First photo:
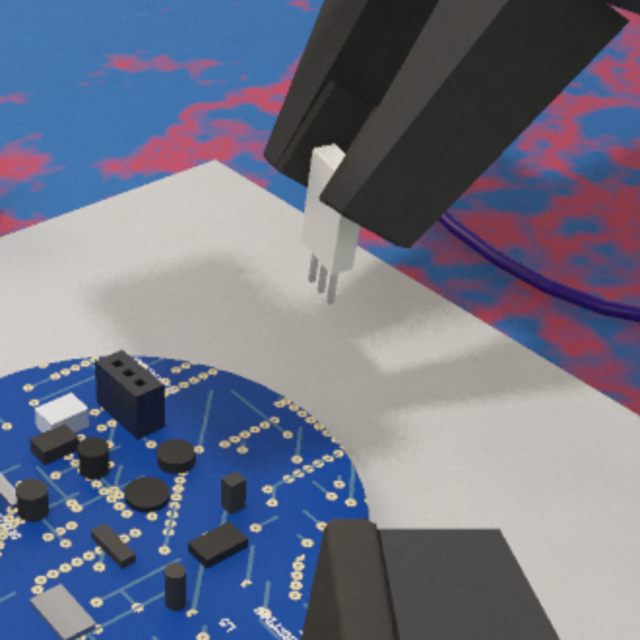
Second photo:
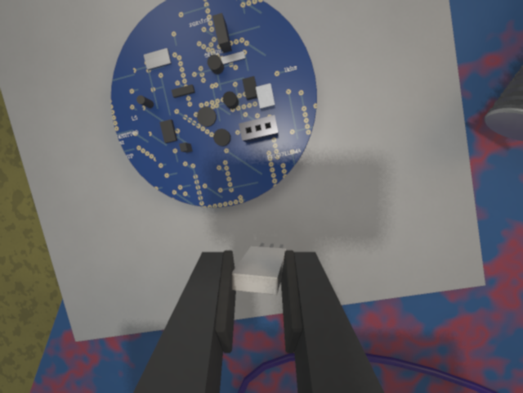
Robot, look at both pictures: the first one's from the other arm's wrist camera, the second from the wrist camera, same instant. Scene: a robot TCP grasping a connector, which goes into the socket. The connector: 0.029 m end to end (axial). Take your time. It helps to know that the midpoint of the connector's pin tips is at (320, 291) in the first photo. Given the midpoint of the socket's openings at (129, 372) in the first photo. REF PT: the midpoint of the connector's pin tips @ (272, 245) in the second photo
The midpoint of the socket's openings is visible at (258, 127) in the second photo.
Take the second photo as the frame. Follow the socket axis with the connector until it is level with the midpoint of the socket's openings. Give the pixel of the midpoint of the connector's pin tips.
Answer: (272, 242)

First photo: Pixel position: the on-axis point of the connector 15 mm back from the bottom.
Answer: (330, 227)

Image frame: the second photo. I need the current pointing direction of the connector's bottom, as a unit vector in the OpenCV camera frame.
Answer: [0.21, -0.14, 0.97]

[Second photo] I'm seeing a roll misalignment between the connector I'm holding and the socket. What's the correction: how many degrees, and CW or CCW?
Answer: 12° CCW

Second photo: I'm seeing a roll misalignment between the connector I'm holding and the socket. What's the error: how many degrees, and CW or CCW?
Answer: 12° CW

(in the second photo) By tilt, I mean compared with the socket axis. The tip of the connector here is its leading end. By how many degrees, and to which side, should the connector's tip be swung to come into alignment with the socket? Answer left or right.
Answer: 6 degrees, left

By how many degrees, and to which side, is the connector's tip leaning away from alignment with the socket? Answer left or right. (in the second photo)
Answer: 6 degrees, right

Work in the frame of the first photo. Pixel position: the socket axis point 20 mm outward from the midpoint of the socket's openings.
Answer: (125, 277)

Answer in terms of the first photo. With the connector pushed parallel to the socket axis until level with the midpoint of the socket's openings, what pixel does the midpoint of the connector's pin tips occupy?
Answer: (320, 302)

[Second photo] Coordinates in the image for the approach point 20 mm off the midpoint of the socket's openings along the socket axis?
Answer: (250, 116)

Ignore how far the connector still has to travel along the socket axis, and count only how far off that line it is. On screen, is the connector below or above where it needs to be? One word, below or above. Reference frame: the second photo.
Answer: below

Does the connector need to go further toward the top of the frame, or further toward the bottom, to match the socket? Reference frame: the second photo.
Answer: Further toward the top

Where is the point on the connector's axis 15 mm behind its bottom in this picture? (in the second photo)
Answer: (264, 261)

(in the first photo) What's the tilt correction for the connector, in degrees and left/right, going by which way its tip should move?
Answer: 4° right

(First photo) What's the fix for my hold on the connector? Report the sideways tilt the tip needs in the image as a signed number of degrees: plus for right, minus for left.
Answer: 4°
